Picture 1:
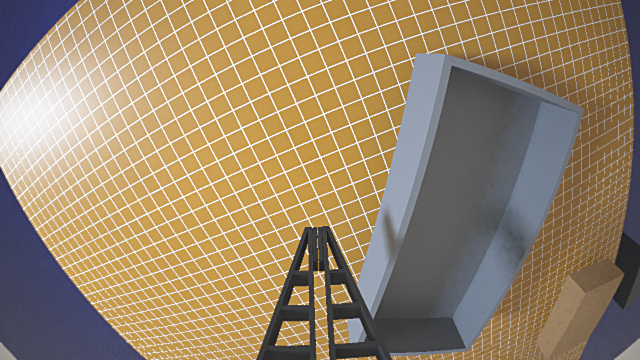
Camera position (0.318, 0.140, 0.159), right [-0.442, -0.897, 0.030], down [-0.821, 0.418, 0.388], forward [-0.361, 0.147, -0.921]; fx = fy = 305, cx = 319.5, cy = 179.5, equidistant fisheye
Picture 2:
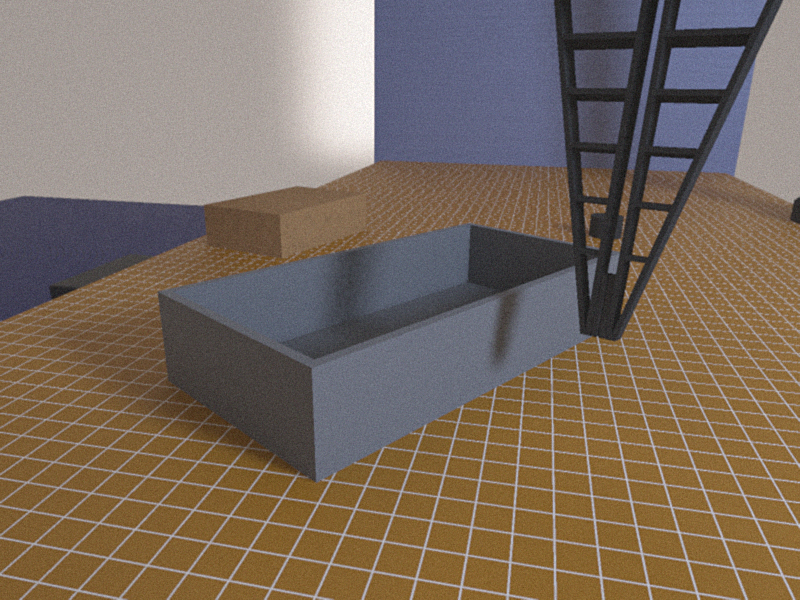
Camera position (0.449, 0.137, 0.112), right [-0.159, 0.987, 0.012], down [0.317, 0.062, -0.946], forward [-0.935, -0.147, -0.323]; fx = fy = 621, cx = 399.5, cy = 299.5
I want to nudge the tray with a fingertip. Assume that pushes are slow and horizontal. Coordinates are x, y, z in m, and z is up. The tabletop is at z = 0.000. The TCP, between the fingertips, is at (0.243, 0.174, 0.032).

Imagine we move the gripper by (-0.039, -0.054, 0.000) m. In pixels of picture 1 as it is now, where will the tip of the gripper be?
(437, 244)

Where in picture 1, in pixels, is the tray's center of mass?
(453, 229)

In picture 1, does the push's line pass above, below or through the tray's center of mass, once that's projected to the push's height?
Through it

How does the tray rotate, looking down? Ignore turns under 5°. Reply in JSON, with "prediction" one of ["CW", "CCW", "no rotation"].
{"prediction": "no rotation"}

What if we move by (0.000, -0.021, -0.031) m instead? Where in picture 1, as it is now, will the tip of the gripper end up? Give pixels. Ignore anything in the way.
(349, 188)

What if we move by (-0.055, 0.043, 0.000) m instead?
(295, 323)
